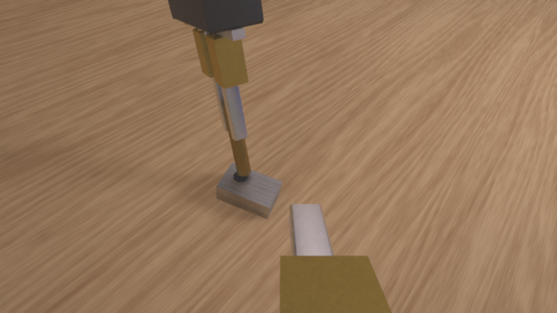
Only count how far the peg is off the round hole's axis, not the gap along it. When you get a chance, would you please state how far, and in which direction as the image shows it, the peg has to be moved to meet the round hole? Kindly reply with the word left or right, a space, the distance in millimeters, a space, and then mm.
left 3.1 mm
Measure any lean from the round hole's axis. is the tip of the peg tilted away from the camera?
no
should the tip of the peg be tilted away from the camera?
yes
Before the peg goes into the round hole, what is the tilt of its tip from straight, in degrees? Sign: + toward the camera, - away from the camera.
+17°
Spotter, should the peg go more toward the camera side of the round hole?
Yes
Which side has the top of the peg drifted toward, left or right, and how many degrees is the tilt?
Left, 13°
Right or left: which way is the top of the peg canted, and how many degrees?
Left, 13 degrees
